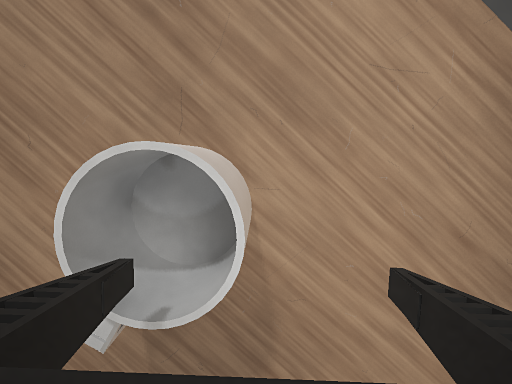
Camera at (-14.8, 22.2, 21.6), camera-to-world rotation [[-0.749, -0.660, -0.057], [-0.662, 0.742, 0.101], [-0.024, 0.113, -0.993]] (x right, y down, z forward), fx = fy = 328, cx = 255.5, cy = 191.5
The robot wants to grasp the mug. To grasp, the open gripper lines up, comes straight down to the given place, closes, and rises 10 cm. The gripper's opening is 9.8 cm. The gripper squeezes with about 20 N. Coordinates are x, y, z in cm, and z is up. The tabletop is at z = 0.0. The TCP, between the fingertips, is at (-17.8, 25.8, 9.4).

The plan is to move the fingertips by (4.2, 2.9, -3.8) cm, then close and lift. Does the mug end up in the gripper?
Yes.

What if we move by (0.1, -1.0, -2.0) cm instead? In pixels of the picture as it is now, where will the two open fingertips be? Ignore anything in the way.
(164, 239) and (387, 246)

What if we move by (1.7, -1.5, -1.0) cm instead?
(135, 211) and (375, 218)
